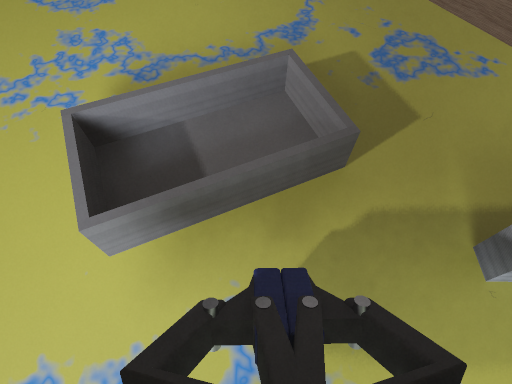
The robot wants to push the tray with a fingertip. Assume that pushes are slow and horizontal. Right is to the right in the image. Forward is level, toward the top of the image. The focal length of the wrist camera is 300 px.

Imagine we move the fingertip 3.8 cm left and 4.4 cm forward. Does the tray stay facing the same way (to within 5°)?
No.

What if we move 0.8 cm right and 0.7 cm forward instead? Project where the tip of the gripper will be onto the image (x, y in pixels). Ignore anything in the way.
[300, 263]

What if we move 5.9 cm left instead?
[113, 281]
